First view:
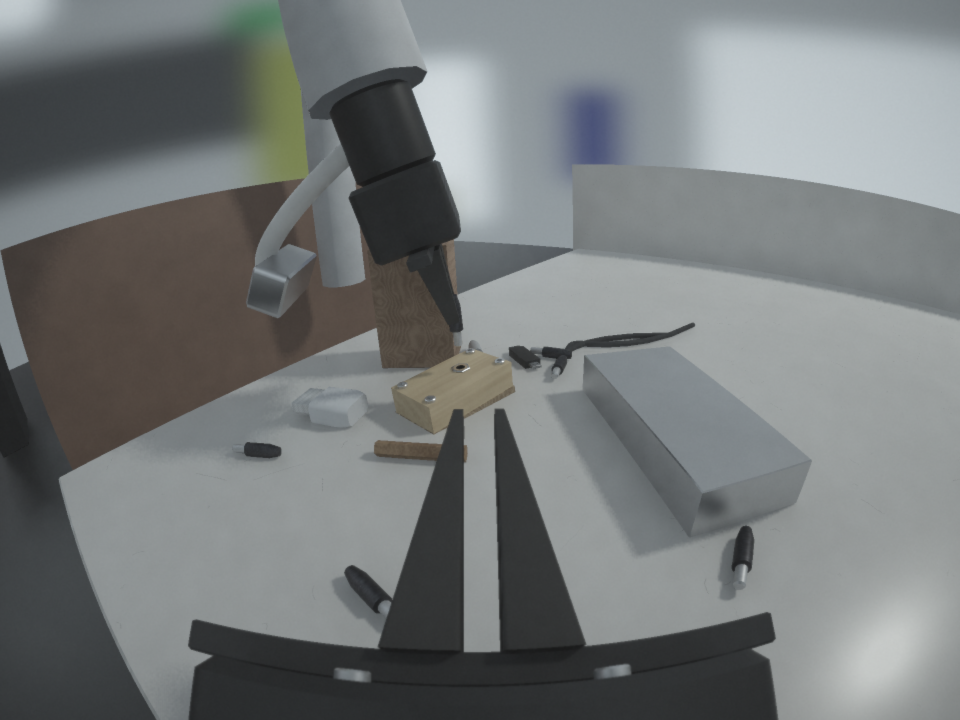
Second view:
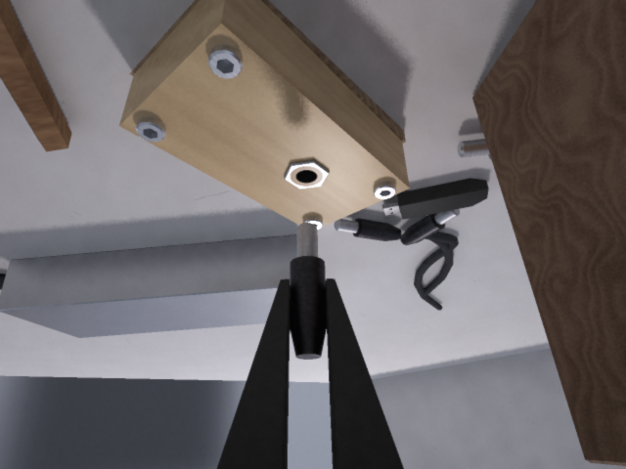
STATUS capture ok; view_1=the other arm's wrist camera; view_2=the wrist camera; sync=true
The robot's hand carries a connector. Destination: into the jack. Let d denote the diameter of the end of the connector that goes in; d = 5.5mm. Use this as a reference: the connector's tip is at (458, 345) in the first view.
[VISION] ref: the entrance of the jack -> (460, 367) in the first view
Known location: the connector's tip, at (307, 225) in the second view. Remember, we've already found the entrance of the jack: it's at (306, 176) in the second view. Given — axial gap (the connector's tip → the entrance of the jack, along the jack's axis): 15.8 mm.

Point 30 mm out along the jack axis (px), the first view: (455, 325)
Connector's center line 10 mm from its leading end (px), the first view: (456, 331)
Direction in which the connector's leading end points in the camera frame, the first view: [0.10, 0.89, 0.44]
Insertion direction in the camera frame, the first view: [0.10, 0.89, 0.44]
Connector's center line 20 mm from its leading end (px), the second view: (307, 297)
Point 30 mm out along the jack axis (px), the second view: (307, 274)
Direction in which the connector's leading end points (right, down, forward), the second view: [-0.01, -0.88, 0.48]
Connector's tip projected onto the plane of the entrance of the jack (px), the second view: (306, 177)
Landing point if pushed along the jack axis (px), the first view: (461, 367)
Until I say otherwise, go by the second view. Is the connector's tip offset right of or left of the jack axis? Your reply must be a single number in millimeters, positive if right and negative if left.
0.0
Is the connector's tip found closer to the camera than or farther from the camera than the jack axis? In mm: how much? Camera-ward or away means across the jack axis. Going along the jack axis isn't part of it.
0.6 mm farther
